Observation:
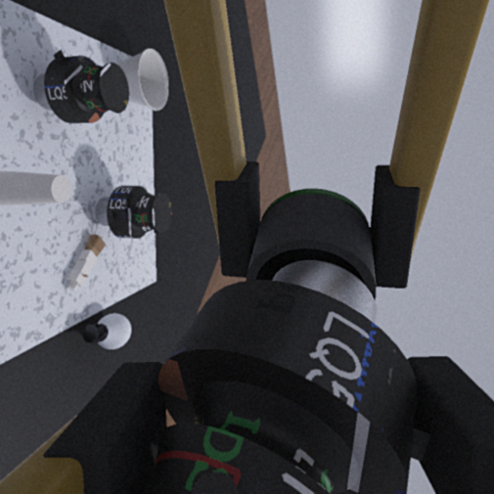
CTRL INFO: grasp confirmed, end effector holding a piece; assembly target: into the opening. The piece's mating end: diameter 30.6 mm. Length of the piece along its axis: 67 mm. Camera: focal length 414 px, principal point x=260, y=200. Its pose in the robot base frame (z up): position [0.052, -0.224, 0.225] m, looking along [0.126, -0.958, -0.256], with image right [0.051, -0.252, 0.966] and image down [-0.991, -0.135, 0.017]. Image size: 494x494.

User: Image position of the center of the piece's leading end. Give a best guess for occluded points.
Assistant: x=323, y=300

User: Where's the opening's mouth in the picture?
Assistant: x=309, y=290

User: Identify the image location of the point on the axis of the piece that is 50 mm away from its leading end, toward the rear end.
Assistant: x=251, y=489

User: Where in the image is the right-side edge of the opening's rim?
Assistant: x=365, y=295

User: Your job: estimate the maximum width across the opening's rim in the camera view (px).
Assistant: 110 px

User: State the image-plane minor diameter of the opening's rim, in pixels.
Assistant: 78 px

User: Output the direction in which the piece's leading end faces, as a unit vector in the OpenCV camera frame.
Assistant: [0.39, -0.53, 0.76]

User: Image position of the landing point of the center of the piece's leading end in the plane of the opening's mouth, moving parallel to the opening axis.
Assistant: x=323, y=291

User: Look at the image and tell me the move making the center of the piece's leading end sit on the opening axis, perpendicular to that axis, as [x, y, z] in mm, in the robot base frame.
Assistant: [-0.2, 0.2, -4.1]

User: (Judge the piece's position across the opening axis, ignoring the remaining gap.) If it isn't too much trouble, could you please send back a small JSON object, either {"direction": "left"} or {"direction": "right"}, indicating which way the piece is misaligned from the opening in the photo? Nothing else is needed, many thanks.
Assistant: {"direction": "right"}

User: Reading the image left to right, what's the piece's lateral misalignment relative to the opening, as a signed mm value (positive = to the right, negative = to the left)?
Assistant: +4.1 mm

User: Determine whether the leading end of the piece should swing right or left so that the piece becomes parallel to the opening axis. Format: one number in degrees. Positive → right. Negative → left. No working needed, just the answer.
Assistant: -14

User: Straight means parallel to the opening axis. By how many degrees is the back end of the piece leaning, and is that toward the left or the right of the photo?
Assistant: 14°, toward the left.

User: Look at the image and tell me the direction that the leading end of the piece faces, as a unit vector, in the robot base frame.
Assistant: [0.64, -0.75, 0.17]

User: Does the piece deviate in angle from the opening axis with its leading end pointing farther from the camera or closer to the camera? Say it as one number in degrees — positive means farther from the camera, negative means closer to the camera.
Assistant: -1

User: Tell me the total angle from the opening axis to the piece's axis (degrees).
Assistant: 14 degrees
